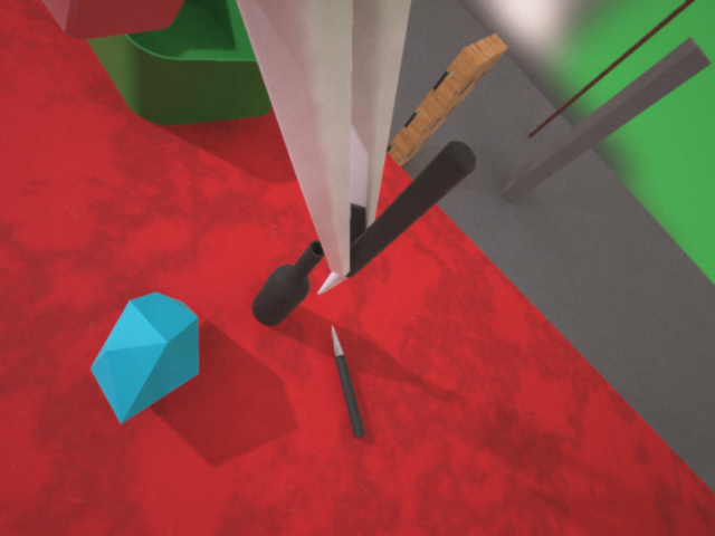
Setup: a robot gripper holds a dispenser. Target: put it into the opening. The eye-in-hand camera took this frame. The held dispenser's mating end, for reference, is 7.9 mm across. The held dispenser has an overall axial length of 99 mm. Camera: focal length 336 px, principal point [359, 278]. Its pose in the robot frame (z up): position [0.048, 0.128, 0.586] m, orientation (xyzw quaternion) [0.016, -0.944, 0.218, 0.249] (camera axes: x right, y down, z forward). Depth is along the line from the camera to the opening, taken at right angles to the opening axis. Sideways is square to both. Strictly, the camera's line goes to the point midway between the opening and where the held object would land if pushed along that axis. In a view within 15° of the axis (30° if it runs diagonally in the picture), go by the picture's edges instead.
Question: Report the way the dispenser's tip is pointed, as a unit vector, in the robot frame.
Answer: [0.00, 0.00, -1.00]

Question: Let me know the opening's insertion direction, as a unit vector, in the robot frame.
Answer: [0.00, 0.00, -1.00]

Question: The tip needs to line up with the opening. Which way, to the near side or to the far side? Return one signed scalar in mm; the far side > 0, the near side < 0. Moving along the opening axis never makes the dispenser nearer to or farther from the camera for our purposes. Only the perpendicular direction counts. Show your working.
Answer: Tip at [319, 293], opening at [318, 248]
Gap along the axis ≈ 27.2 mm
Pushed straight in, it lands at [300, 311]
Its miss has a component of 59.2 px to the near side
Scale that way ≈ 1.44 px/mm
Offset = 59.2 / 1.44 = 41.1 mm
Answer: 41.1

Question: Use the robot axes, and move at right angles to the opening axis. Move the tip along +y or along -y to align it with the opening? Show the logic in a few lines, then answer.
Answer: Move right ≈ -16.7 mm, along [-0.79, 0.61, 0.00]
Move to the far side ≈ 41.1 mm, along [-0.61, -0.79, 0.00]
y: -16.7 × 0.61 + 41.1 × -0.79 = -42.7 mm
Answer: -y

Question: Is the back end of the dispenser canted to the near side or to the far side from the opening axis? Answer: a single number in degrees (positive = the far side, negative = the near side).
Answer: 0

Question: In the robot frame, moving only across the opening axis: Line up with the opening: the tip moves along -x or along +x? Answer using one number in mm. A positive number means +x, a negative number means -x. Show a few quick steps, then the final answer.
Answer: Move right ≈ -16.7 mm, along [-0.79, 0.61, 0.00]
Move to the far side ≈ 41.1 mm, along [-0.61, -0.79, 0.00]
x: -16.7 × -0.79 + 41.1 × -0.61 = -11.9 mm
Answer: -11.9

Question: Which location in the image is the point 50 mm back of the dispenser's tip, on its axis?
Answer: [370, 243]

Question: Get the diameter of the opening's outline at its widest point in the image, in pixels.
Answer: 15 px

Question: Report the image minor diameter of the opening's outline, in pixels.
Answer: 11 px

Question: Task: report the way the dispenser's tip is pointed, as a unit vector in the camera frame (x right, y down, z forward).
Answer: [-0.48, 0.40, 0.78]

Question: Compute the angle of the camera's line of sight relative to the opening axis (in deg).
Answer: 37°

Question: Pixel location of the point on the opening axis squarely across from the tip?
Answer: [336, 225]
